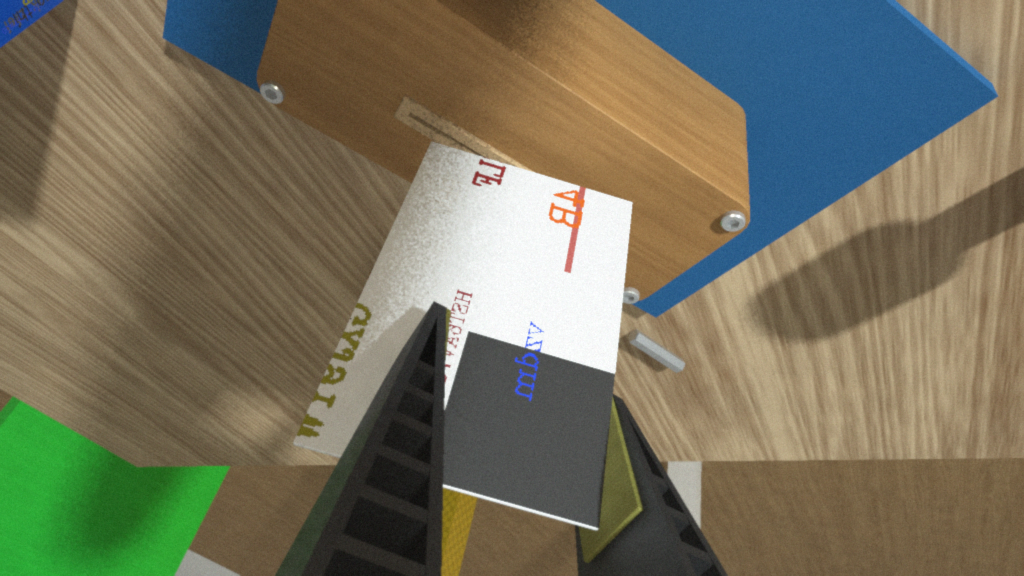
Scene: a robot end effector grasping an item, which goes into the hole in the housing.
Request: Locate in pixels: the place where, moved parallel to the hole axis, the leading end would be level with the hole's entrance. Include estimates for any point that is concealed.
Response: [537, 153]
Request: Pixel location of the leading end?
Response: [532, 172]
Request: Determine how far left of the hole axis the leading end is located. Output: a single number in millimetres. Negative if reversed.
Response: -9.3
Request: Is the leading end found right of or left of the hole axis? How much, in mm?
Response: right, 9.3 mm
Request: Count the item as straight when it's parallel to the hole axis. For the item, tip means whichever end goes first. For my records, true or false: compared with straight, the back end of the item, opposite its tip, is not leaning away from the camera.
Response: True
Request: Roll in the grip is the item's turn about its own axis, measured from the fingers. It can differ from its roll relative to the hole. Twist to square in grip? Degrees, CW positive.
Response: +18°
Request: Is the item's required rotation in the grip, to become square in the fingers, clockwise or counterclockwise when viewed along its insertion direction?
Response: Clockwise
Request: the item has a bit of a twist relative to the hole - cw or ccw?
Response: ccw
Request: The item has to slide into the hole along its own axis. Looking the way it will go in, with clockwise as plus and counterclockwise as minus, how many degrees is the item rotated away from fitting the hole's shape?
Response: -18°
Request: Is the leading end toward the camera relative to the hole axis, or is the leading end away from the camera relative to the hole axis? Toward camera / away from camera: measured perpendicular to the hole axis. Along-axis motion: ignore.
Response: toward
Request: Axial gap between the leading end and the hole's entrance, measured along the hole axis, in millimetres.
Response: 7.8 mm
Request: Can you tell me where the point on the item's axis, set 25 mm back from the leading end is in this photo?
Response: [514, 239]
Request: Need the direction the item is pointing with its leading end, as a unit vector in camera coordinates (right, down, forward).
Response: [0.19, -0.74, 0.65]
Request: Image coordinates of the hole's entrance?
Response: [497, 166]
